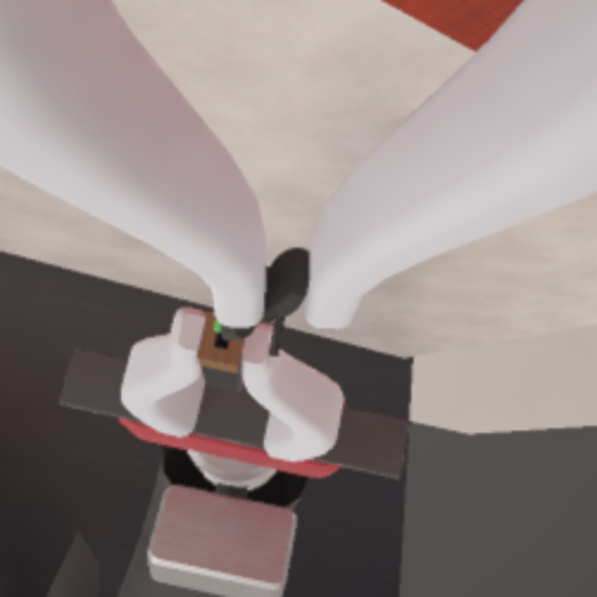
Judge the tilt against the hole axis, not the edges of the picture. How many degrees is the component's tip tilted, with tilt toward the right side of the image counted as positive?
-15.3°
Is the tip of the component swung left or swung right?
It's swung left.
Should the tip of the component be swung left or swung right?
It should be swung right.
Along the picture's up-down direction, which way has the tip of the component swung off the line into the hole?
Upward
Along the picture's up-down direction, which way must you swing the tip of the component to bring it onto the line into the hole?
Downward
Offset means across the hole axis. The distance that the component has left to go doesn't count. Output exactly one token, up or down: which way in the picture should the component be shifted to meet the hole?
up
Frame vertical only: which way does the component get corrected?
Toward the top
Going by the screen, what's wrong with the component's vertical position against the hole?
It's low
